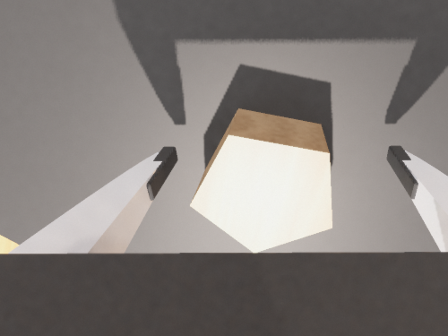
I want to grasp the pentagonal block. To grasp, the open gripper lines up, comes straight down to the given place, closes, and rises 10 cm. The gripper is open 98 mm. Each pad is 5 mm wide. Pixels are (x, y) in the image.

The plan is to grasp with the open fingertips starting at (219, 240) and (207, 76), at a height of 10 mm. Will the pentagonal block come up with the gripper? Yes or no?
No
